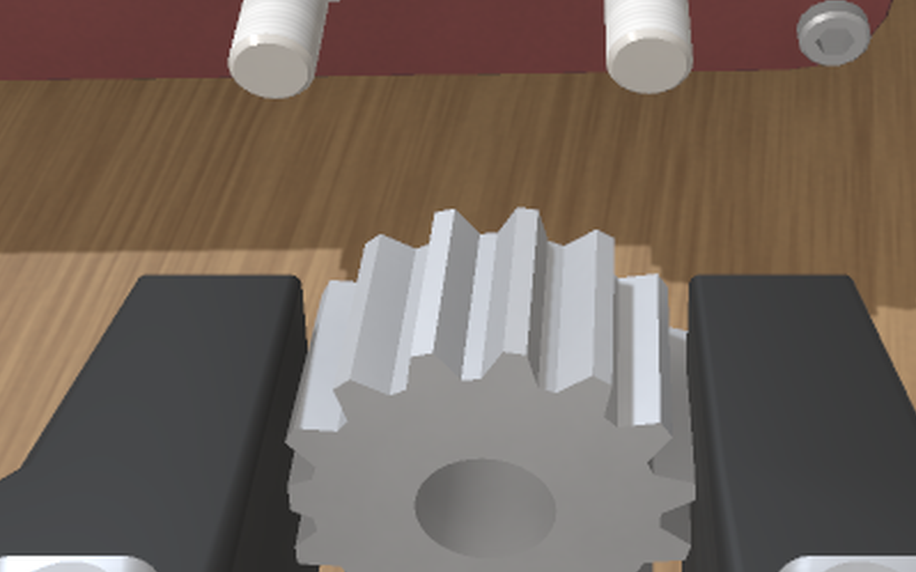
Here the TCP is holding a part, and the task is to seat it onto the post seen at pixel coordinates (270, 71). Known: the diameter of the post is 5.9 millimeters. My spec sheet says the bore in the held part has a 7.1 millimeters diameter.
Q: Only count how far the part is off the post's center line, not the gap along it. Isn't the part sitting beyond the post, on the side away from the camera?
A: No

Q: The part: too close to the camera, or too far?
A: Too close

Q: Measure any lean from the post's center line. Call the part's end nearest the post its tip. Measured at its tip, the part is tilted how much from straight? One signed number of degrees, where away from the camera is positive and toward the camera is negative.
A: +8°

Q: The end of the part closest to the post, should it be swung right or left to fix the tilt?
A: It should be swung left.

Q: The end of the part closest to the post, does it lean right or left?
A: It leans right.

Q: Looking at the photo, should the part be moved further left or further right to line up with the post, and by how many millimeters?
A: Further left, 16.2 mm
